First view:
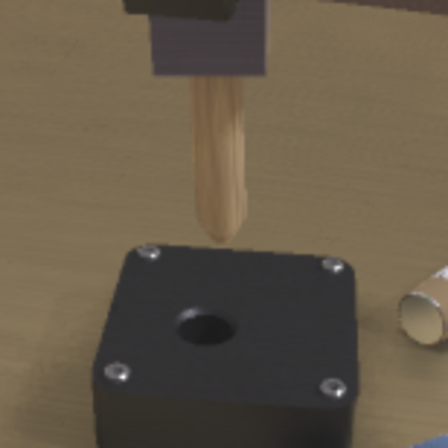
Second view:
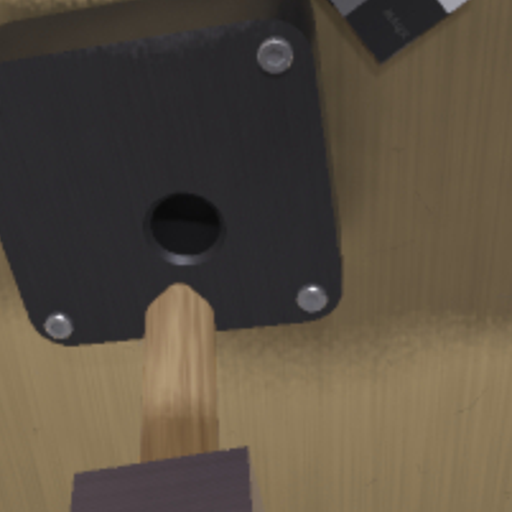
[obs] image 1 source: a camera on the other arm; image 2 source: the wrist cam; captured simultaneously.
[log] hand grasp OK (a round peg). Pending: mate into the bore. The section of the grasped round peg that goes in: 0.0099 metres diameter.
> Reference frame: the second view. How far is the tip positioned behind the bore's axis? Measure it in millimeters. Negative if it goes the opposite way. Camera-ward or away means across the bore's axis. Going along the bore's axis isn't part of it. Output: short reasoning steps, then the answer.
The second view: tip at (179,294), bore at (184,229)
The first view: tip at (222,239), bore at (205,326)
Let g be the gap along the axis, d the offset away from the second view's camera, and s the offset to the right in the second view
s ≈ 1.2 mm
In the second view it looks 9.4 mm out along the axis: 0.53 g + 0.85 d - 0.01 s = 9.4
In the first view it looks 17.7 mm out along the axis: 0.81 g + 0.25 d - 0.53 s = 17.7
Solving: g = 23.8 mm, d = -3.8 mm
Final answer: -3.8
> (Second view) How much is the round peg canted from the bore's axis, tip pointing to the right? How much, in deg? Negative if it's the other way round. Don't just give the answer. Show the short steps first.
Tip at (179,294)
30 mm back along its center line: (179,439)
If it were straight, that would be at (154,432)
The difference has a component of 26.5 px to the right
At about 8.04 px/mm, that's 26.5 / 8.04 = 3.3 mm
Its tail end leans asin(3.3 / 30) = 6° that way, so its tip points to the left
Final answer: -6
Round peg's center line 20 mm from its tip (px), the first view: (218,155)
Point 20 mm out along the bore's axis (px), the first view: (207,247)
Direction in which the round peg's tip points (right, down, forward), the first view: [0.01, 0.76, 0.65]
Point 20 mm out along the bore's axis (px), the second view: (171,298)
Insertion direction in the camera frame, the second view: [0.11, -0.63, 0.77]
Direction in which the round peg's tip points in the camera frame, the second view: [0.00, -0.66, 0.75]
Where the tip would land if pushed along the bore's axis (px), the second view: (195,211)
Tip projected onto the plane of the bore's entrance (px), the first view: (218,333)
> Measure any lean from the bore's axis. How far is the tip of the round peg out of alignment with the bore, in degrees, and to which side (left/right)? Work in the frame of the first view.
4 degrees, right
